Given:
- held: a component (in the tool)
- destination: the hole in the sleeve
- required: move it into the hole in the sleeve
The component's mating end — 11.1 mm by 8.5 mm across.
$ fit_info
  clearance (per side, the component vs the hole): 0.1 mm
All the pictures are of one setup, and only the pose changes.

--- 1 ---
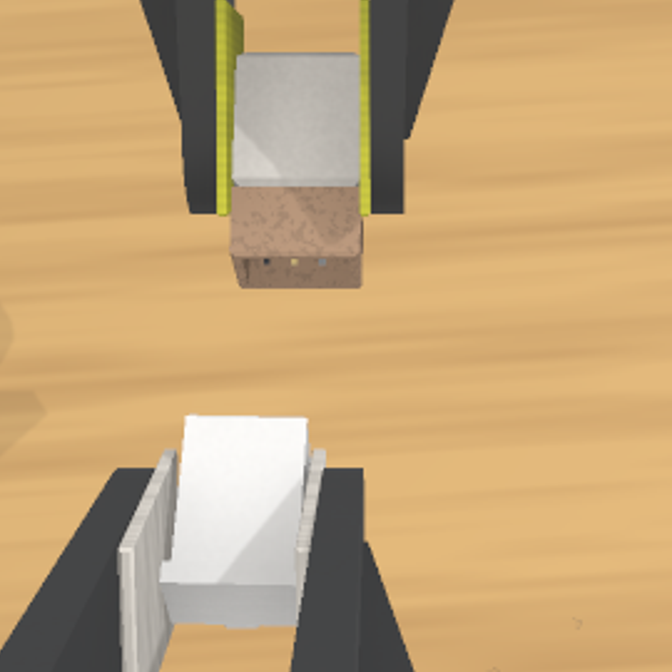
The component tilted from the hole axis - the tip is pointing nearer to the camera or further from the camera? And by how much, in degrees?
Further, 14.0 degrees

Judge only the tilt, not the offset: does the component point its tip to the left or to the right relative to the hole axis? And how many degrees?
Right, 2.3 degrees

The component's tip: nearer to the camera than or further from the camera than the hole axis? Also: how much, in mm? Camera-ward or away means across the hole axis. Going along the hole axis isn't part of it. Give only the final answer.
Nearer, 18.0 mm
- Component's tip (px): (250, 436)
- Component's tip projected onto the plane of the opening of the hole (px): (256, 209)

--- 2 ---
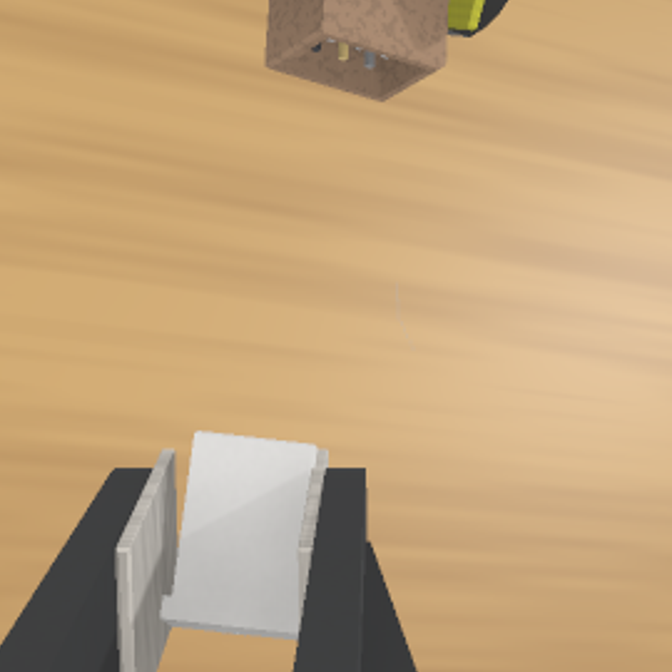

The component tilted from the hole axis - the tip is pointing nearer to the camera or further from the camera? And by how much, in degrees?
Nearer, 1.4 degrees

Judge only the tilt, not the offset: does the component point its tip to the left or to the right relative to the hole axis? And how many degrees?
Right, 3.2 degrees

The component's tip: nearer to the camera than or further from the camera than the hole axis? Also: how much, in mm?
Further, 3.7 mm
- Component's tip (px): (256, 445)
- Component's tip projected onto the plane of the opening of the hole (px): (281, 79)

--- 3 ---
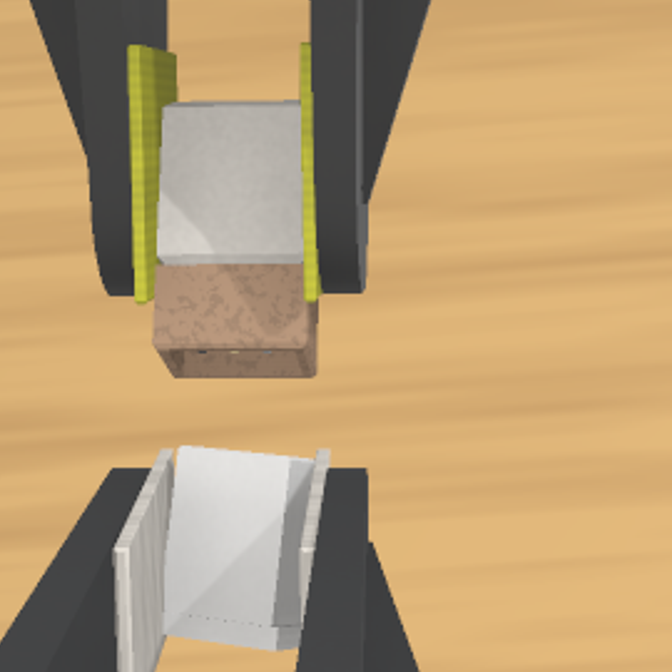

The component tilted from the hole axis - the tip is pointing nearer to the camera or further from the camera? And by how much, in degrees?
Nearer, 12.0 degrees

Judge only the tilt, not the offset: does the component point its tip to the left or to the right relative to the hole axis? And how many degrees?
Right, 4.9 degrees

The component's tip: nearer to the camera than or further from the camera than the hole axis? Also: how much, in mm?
Further, 2.3 mm
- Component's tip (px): (254, 452)
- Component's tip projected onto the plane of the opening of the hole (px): (256, 370)

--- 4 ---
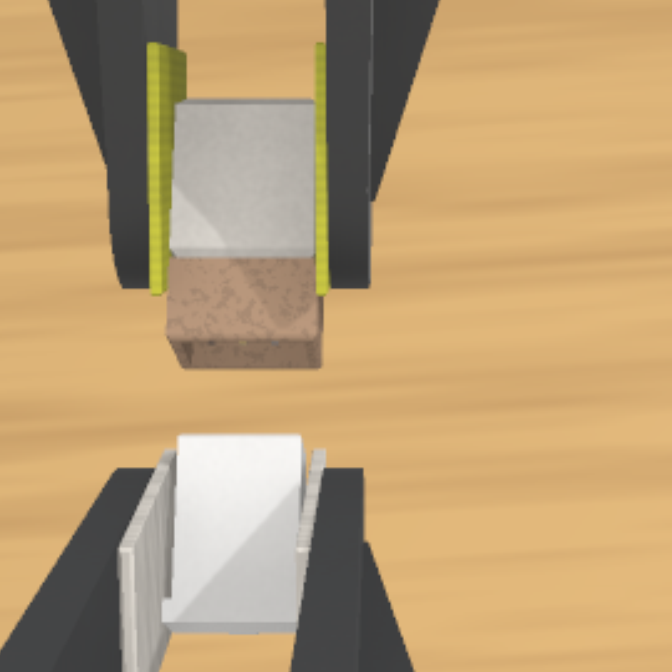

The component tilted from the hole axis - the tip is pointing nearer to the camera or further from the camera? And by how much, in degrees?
0.0 degrees

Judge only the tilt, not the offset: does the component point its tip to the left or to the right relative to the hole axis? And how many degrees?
0.0 degrees

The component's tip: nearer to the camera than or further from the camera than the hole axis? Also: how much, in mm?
0.0 mm
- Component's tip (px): (244, 443)
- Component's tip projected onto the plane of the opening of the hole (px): (246, 355)

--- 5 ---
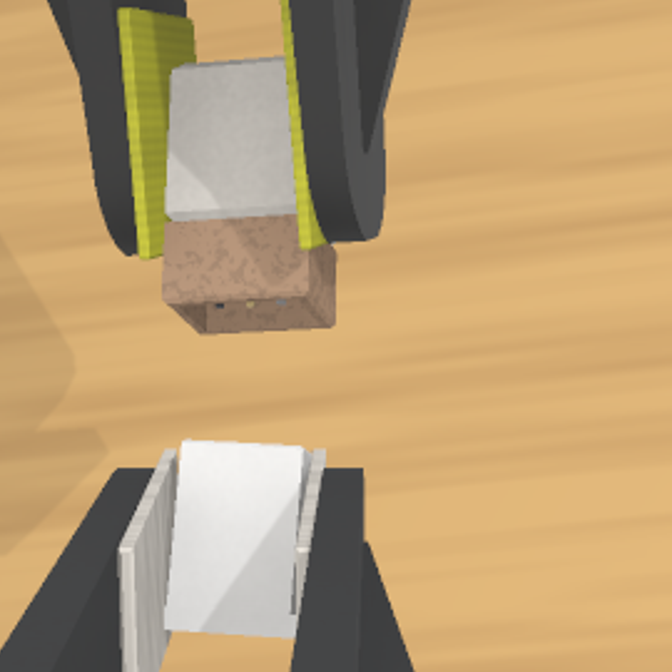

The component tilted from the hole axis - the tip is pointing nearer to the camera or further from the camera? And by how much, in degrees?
Nearer, 6.4 degrees

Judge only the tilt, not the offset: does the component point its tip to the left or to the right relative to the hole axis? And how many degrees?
Right, 3.2 degrees

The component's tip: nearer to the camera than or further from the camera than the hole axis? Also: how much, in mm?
Further, 1.5 mm
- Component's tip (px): (251, 447)
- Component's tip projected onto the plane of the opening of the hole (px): (254, 320)

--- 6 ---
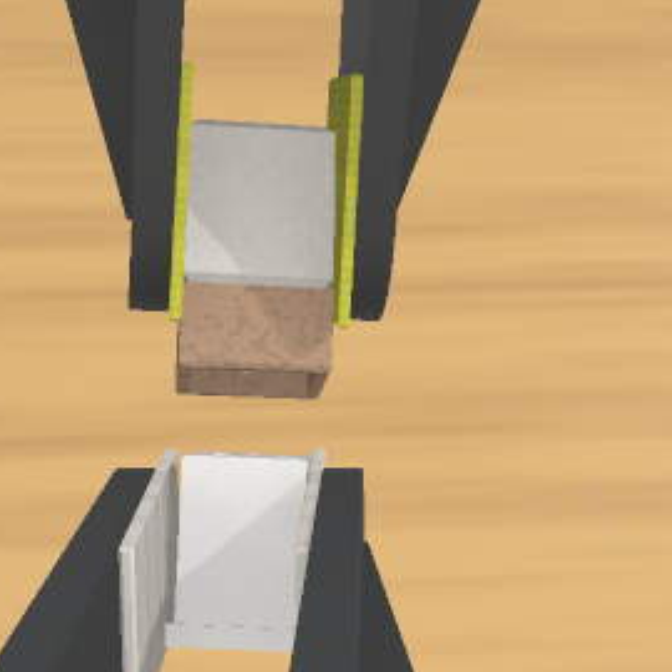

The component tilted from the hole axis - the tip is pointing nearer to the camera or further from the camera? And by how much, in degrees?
Nearer, 14.7 degrees

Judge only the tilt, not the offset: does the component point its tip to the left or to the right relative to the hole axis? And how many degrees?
Right, 1.1 degrees

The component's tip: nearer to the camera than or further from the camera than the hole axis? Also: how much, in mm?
0.0 mm
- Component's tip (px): (249, 455)
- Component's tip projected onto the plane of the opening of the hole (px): (251, 383)

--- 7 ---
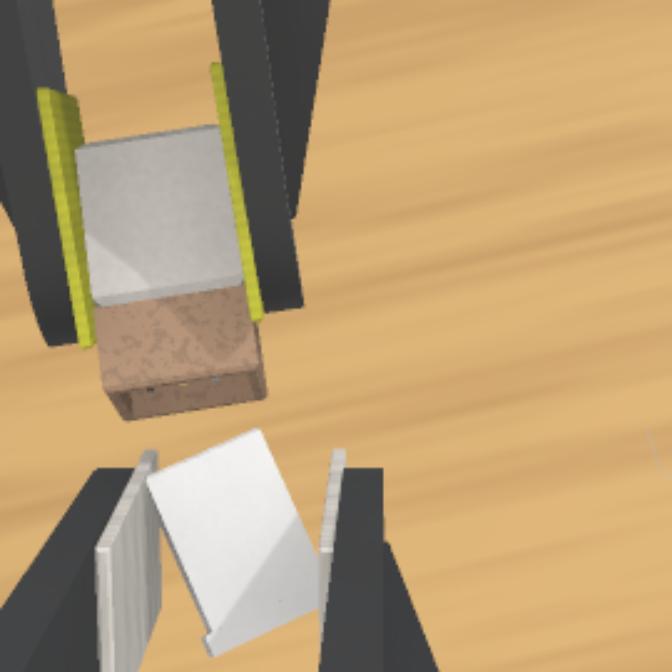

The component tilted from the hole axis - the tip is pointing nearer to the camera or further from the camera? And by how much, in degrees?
Nearer, 9.1 degrees

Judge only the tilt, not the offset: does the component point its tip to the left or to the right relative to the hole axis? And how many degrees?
Left, 16.4 degrees

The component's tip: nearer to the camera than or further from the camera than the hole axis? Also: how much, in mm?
Further, 3.9 mm
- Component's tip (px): (199, 456)
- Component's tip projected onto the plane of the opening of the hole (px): (193, 407)

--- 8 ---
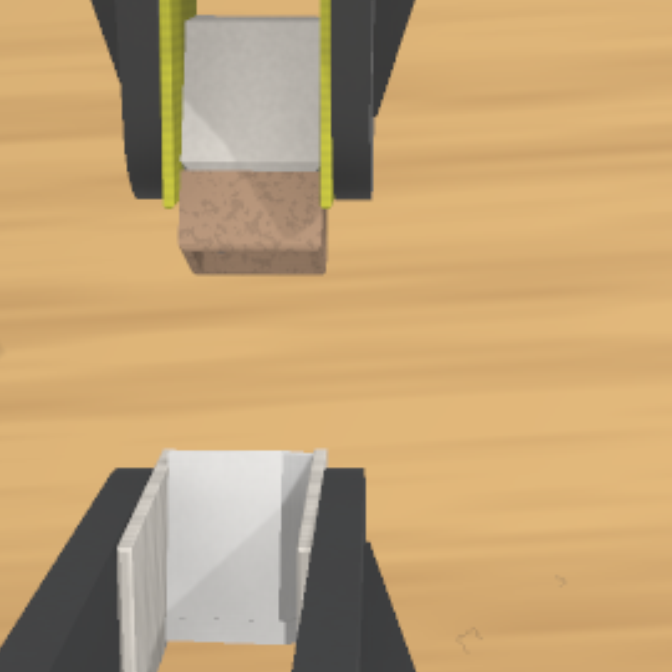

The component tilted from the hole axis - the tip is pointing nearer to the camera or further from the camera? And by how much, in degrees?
Nearer, 5.7 degrees

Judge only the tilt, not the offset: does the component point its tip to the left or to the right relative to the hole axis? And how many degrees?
Left, 0.1 degrees

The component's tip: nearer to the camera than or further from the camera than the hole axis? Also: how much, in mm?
Nearer, 8.3 mm
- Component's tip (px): (243, 451)
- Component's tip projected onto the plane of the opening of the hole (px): (249, 241)
